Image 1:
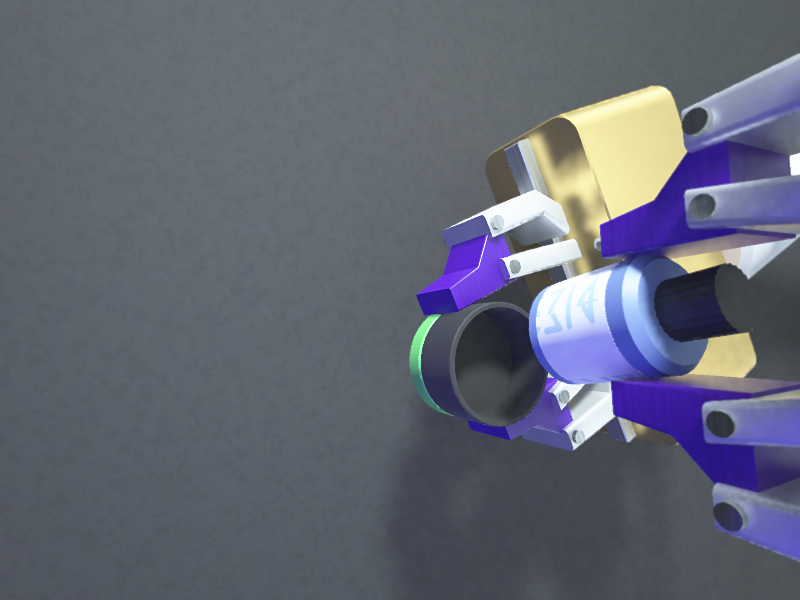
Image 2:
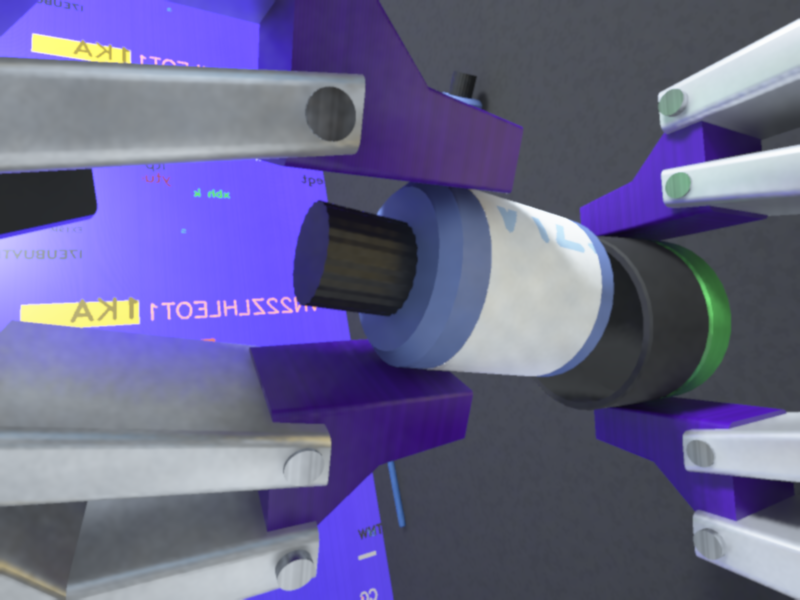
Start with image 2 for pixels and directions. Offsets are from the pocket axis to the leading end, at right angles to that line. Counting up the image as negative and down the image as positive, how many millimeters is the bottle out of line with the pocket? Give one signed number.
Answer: -4.6 mm
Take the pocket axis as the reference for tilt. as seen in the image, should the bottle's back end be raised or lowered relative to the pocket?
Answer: it should be lowered.
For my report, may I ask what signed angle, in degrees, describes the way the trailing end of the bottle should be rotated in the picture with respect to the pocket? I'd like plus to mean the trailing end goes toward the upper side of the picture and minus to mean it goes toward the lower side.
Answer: -8°
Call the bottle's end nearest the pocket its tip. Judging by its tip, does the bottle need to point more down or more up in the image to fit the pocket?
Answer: up
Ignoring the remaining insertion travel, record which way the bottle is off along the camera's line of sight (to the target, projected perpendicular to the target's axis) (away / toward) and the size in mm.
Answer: Toward, 10.5 mm
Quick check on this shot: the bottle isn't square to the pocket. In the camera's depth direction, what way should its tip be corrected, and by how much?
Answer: Toward the camera, 4°
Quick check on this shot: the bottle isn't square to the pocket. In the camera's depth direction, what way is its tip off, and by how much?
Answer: Away from the camera, 4°
